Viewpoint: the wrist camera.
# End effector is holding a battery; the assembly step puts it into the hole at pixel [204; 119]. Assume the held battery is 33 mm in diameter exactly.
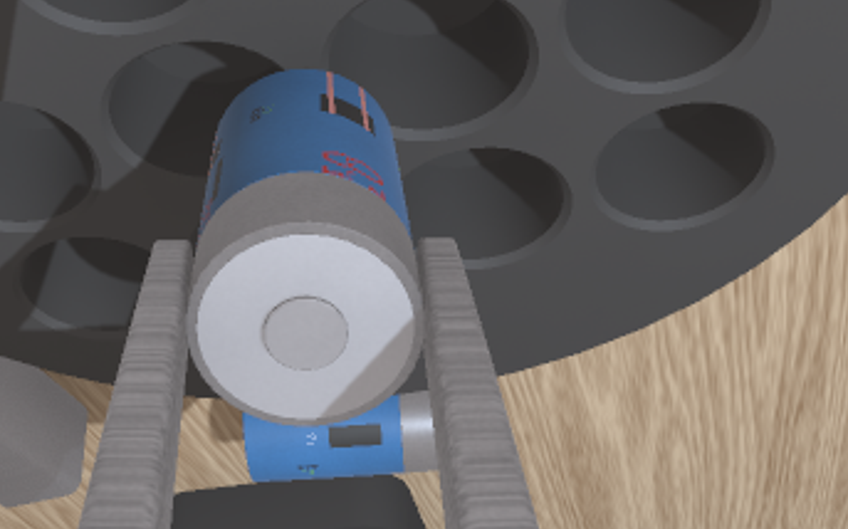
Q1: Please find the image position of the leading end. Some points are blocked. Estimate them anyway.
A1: (304,153)
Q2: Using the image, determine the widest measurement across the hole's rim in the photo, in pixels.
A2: 193
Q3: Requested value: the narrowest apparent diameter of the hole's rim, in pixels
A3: 135
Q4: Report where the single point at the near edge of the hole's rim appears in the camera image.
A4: (203,47)
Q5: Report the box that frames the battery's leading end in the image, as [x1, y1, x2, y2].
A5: [214, 68, 393, 233]
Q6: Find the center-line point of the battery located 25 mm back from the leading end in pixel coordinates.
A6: (304,213)
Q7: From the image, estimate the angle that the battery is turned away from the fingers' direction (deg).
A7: 8
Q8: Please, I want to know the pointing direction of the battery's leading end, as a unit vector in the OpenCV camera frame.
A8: [-0.03, -0.48, 0.87]
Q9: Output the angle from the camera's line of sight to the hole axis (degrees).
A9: 46
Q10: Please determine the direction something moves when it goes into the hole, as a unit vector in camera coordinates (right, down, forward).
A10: [-0.03, -0.80, 0.60]
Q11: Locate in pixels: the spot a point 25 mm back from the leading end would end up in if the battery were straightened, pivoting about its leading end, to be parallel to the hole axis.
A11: (305,262)
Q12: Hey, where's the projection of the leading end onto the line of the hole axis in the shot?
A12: (202,145)
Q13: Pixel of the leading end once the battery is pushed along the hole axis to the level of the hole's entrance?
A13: (303,127)
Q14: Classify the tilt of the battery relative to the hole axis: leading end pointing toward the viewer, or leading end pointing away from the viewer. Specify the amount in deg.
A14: 24° away
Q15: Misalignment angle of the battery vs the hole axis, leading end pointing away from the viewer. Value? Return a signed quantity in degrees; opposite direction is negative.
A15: +24
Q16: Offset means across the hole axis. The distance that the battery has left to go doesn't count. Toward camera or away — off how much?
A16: 1.4 mm away from the camera.
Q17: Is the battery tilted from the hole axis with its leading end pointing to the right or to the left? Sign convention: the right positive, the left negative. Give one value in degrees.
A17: +1
